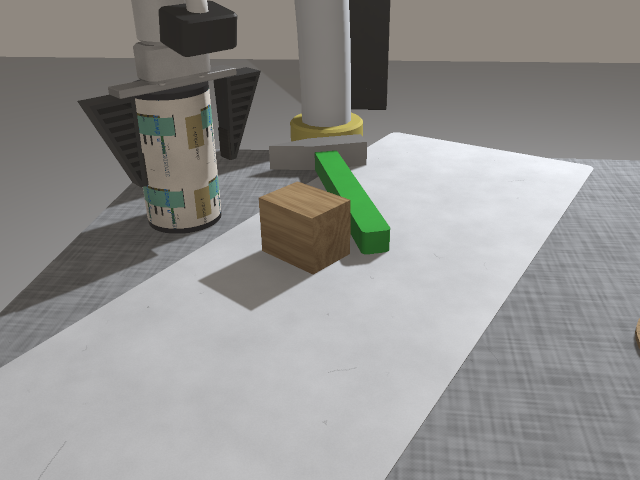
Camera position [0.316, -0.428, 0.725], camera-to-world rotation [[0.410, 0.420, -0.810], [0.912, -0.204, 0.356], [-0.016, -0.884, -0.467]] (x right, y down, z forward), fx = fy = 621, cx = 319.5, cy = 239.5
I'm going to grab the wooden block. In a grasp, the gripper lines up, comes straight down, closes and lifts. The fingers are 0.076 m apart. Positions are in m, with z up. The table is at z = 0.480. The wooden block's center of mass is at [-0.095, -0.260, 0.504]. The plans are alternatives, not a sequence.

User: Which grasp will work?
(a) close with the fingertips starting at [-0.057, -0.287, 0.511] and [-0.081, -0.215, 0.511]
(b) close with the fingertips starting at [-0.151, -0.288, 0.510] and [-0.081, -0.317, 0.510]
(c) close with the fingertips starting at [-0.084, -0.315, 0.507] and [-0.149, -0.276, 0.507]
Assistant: (a)
